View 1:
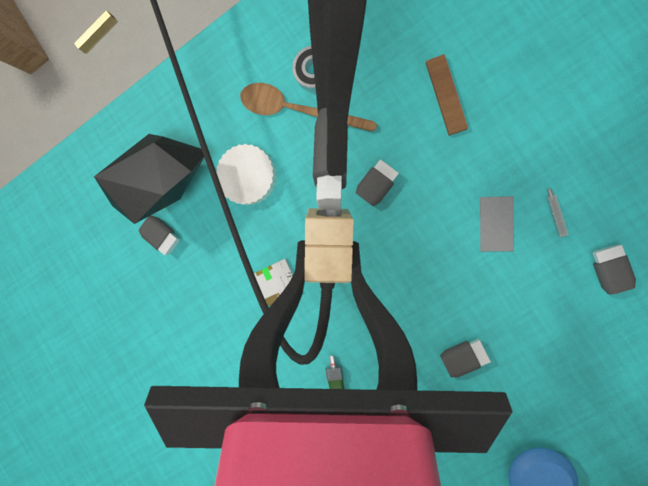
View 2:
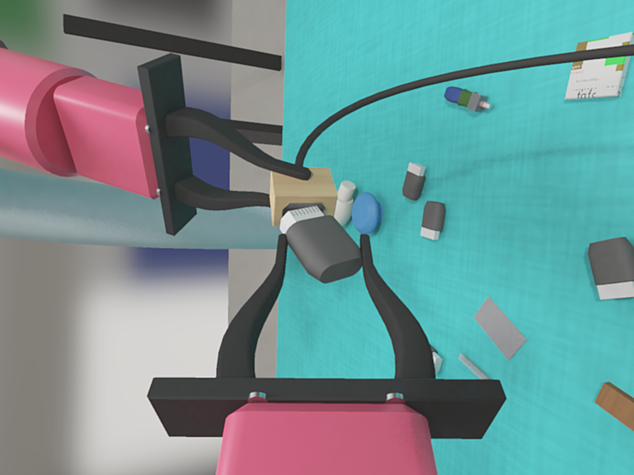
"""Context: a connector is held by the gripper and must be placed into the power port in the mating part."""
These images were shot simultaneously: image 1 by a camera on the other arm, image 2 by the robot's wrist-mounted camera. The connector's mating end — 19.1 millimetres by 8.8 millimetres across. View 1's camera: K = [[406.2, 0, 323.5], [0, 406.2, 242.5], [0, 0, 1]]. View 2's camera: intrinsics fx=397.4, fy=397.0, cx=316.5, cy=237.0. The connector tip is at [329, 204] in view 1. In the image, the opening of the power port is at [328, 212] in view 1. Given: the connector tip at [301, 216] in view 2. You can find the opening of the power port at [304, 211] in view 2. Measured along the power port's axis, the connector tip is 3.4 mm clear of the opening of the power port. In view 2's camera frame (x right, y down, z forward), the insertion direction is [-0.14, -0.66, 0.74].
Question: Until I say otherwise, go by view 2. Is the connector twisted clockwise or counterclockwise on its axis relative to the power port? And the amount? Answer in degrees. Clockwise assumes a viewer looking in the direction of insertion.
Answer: Clockwise, 3.2°
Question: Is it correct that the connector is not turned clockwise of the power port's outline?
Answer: No
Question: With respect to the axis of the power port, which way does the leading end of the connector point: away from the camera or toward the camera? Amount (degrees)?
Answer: Toward, 6.2°
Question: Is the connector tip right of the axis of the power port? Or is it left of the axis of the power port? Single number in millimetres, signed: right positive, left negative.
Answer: -2
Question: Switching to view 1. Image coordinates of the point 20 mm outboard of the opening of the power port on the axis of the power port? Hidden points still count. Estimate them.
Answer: [330, 159]
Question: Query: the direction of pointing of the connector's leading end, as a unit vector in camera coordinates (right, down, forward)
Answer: [-0.04, 0.99, -0.14]
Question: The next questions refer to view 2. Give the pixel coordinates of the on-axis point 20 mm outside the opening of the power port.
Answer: [310, 242]
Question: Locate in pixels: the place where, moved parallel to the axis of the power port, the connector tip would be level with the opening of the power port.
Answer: [300, 211]
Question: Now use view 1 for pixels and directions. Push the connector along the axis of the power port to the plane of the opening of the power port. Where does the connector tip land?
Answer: [329, 213]
